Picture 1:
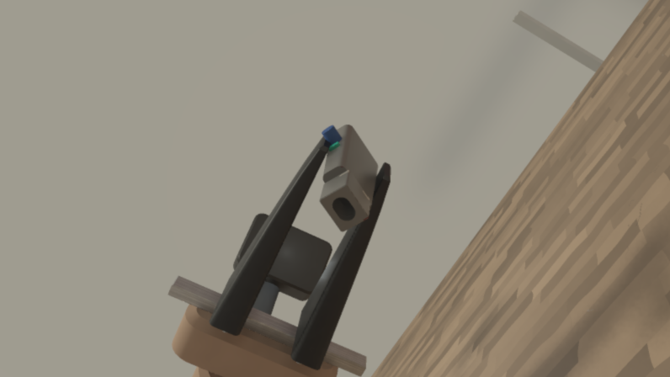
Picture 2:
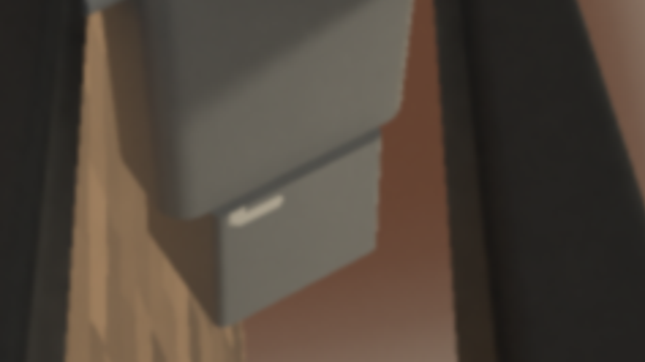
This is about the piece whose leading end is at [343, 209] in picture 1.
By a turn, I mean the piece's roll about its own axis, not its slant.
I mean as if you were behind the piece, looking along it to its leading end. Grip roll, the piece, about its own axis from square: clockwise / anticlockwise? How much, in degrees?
anticlockwise, 32°
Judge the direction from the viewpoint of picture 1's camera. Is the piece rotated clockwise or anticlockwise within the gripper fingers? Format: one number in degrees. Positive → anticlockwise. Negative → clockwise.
-32
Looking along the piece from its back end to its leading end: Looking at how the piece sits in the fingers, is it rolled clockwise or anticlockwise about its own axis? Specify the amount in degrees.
anticlockwise, 32°
